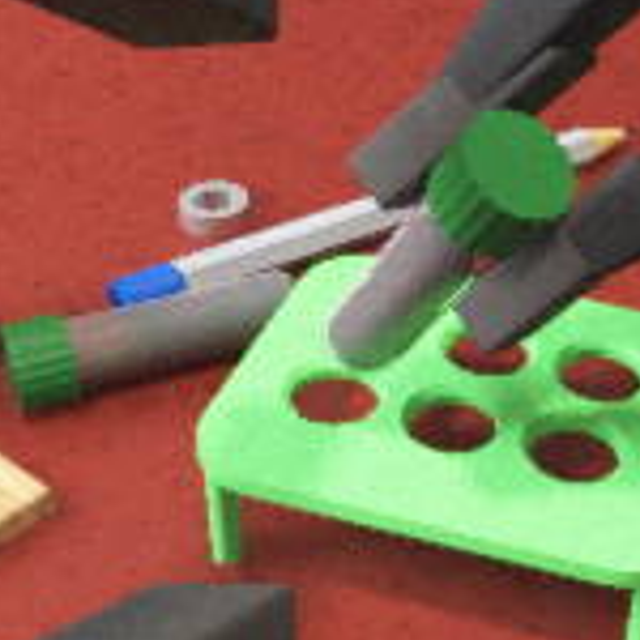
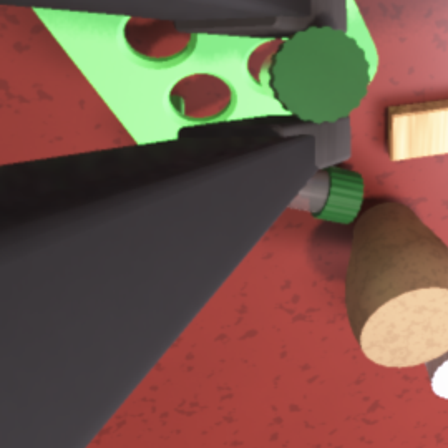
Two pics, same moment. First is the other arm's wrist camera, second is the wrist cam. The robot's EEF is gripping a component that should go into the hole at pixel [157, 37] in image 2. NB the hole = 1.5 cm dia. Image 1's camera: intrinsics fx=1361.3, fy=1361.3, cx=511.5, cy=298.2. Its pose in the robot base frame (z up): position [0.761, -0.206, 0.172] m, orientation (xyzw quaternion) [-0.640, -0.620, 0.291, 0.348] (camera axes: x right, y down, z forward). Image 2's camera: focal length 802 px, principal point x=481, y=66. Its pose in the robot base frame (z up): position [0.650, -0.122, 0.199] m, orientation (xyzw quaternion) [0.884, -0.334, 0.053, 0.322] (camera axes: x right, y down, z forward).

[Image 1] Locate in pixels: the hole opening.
x=489, y=344
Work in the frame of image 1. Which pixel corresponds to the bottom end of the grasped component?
x=357, y=344
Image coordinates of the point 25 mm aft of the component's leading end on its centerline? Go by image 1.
x=423, y=271
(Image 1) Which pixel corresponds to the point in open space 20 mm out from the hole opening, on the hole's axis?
x=495, y=250
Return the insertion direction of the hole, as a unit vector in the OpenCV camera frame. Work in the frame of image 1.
[-0.06, 0.81, 0.59]
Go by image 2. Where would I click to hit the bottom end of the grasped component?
x=288, y=75
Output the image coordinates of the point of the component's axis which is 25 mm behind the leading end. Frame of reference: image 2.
x=301, y=75
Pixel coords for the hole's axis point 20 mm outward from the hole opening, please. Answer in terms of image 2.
x=156, y=84
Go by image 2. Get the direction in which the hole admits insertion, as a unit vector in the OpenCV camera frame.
[-0.31, -0.53, 0.79]
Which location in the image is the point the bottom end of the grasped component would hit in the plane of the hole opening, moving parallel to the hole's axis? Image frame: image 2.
x=281, y=45
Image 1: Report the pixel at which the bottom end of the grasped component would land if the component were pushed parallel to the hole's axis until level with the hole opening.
x=358, y=411
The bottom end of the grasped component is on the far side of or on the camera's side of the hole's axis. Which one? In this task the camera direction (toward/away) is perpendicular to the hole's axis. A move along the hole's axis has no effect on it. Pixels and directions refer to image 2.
Far side
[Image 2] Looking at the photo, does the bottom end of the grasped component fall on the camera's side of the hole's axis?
No
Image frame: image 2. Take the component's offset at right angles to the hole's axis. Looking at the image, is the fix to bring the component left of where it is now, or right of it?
The fix is to bring it left.
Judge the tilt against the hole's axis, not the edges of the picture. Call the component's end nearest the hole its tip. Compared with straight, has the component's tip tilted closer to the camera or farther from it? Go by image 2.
Farther from the camera.
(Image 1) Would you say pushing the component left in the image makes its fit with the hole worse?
Yes
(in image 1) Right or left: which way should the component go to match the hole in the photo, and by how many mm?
Right, 22 mm
